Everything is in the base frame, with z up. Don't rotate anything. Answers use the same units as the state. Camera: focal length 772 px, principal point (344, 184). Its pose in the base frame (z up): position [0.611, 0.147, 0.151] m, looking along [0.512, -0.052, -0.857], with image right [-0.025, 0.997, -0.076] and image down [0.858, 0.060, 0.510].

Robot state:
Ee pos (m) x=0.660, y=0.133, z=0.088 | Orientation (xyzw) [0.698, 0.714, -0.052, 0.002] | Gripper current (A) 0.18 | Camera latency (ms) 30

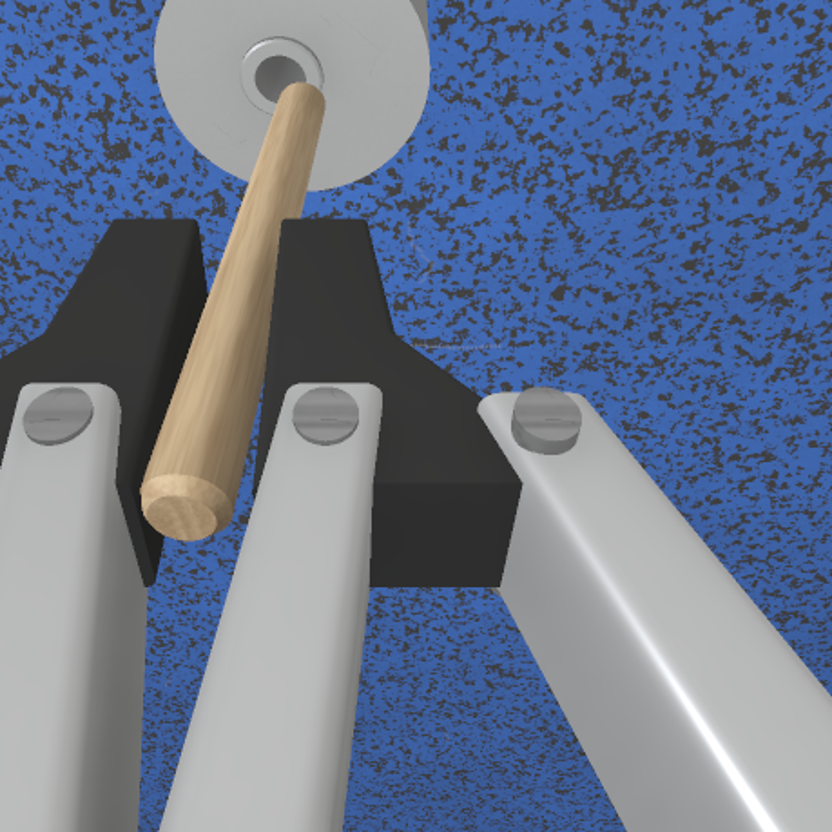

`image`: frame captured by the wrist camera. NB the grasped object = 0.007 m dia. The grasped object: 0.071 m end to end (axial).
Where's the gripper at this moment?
x=0.660, y=0.133, z=0.088
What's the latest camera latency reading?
30 ms
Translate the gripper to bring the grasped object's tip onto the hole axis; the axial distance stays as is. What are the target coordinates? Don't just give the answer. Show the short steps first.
Now at x=0.660, y=0.133, z=0.088
Move by x=0.000, y=-0.004, z=0.000
x: 0.660 + 0.000 = 0.660
y: 0.133 - 0.004 = 0.129
z: 0.088 + 0.000 = 0.088
Answer: x=0.660, y=0.129, z=0.088
